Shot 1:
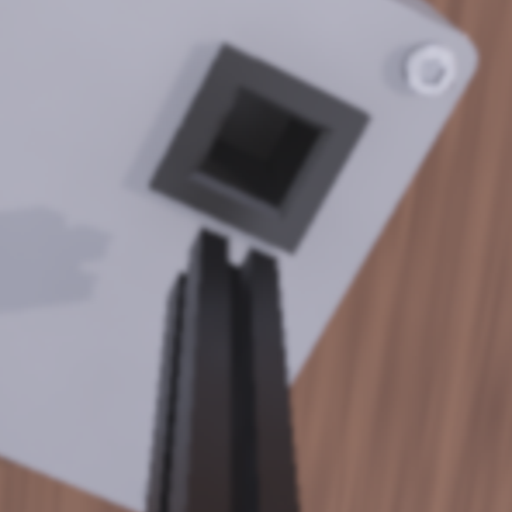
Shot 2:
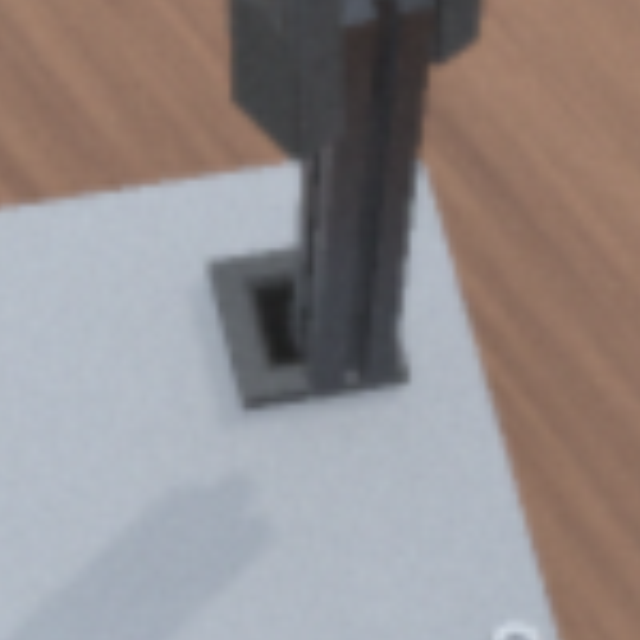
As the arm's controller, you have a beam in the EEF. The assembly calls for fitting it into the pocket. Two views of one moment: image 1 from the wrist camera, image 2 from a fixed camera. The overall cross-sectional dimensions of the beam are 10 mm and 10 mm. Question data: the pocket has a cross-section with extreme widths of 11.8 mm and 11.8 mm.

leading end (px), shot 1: (222, 276)
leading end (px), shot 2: (342, 356)
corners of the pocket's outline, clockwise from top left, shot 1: (240, 93), (323, 133), (279, 212), (197, 174)
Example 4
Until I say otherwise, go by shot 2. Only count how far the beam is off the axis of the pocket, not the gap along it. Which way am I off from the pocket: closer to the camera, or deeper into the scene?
Closer to the camera.
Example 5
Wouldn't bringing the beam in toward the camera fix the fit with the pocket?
No
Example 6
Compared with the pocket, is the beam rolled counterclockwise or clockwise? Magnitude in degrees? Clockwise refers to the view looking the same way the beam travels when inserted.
counterclockwise, 3°
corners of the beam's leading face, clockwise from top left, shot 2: (290, 330), (371, 311), (394, 383), (313, 401)
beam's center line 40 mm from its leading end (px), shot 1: (219, 489)
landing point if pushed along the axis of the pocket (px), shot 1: (218, 241)
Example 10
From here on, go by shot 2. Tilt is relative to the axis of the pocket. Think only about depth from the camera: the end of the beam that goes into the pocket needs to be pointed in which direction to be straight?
Toward the camera
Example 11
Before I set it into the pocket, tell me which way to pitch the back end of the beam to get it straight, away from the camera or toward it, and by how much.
Away from the camera by 4°
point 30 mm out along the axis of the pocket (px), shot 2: (320, 177)
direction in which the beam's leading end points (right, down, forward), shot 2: [-0.01, 0.44, 0.90]
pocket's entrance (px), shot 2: (308, 316)
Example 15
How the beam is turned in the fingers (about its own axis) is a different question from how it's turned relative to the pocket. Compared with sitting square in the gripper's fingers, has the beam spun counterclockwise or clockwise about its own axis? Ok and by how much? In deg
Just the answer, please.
clockwise, 24°
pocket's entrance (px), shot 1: (260, 154)
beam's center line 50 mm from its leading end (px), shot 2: (361, 140)
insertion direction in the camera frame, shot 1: [-0.04, -0.28, 0.96]
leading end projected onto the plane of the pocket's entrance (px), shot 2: (337, 403)
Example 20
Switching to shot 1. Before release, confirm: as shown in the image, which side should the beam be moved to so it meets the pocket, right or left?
Right
